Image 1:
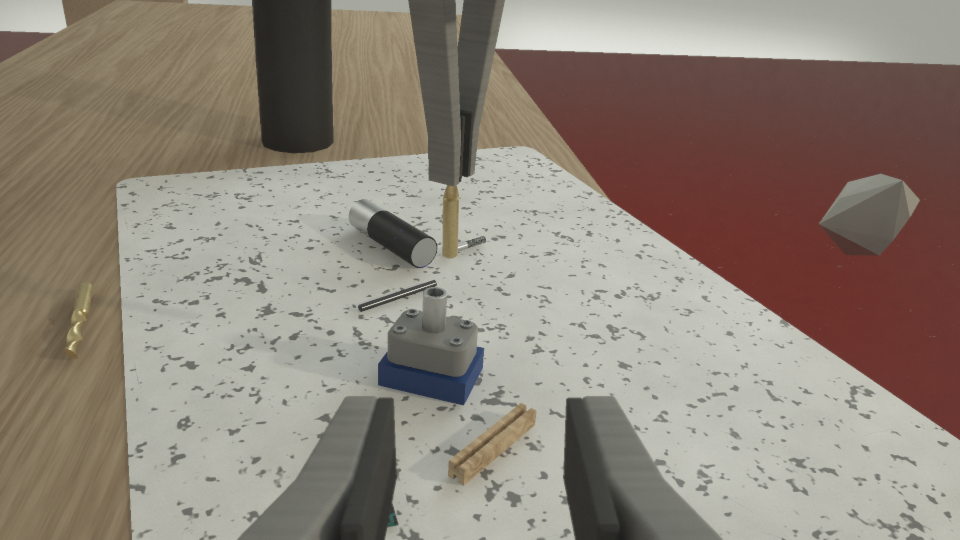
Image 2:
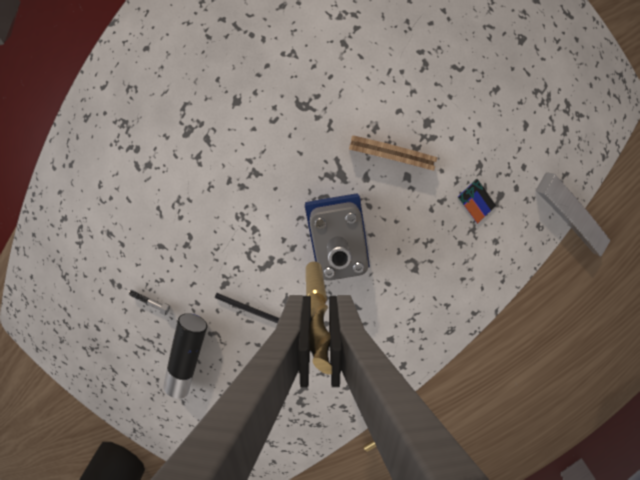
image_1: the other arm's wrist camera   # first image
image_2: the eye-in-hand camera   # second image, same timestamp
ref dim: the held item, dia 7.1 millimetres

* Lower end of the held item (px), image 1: (449,255)
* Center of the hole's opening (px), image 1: (435,292)
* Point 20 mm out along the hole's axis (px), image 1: (436,253)
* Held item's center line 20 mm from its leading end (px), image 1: (450,216)
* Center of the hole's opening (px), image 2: (339,258)
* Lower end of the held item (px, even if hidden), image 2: (313,268)
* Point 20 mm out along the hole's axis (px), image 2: (342,275)
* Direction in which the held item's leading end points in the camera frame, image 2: [-0.05, -0.29, 0.96]
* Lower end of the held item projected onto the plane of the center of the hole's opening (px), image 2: (314,257)
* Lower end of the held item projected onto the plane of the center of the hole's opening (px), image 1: (448,282)

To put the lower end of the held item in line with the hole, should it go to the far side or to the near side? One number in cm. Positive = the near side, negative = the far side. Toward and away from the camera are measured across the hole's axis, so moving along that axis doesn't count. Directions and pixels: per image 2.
-0.13

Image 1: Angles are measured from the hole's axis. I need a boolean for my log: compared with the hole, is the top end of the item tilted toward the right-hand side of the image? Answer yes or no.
no
